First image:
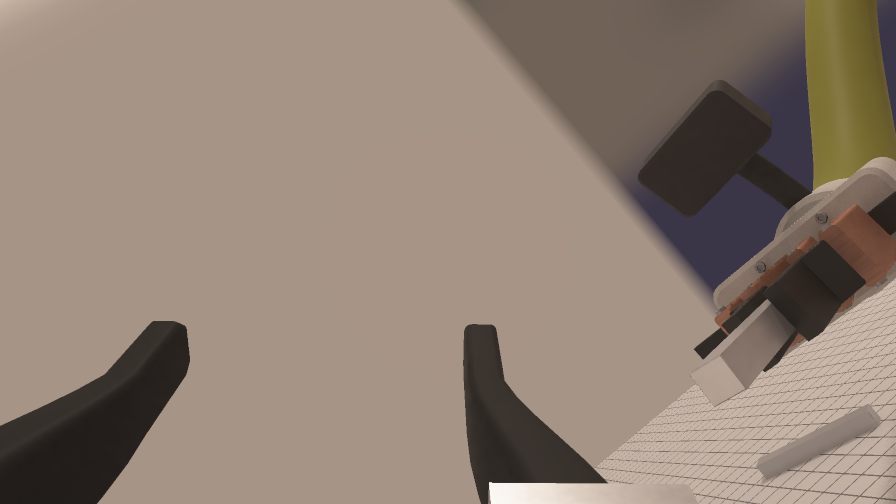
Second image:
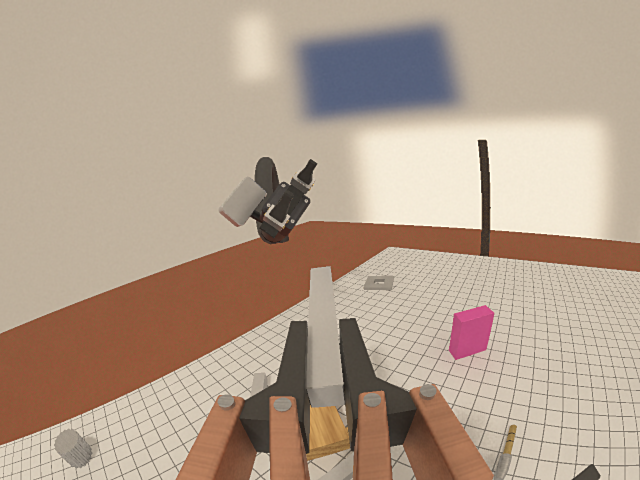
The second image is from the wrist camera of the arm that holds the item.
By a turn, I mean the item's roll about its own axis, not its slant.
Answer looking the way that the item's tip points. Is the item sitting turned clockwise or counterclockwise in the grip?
Counterclockwise
